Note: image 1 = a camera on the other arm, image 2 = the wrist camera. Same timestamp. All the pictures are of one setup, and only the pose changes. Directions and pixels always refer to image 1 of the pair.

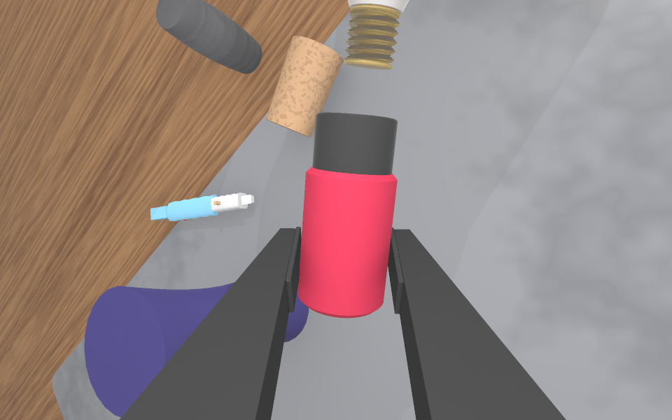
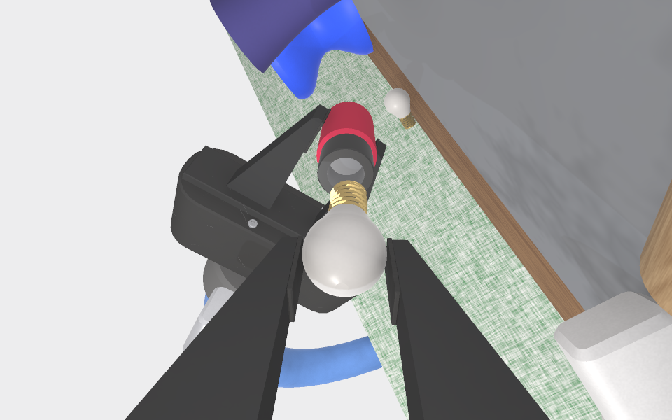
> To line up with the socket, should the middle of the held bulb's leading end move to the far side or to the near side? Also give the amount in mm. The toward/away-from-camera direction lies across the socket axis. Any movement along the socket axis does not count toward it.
Far side, 0.1 mm
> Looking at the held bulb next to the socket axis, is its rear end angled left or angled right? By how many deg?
Right, 2°
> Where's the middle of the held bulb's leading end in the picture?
[368, 66]
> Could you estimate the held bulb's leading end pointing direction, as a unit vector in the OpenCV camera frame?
[-0.12, 0.95, 0.30]

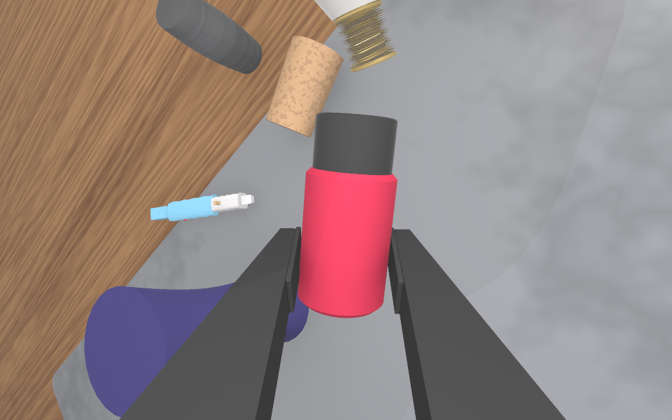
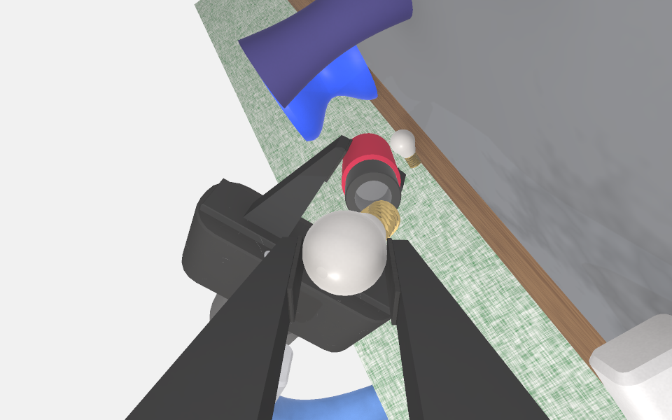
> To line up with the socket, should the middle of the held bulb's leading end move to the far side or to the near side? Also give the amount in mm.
Near side, 0.6 mm
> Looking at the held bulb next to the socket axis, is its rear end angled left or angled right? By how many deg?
Left, 25°
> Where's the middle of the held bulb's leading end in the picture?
[373, 63]
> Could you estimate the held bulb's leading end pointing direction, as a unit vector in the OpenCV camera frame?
[0.36, 0.85, 0.37]
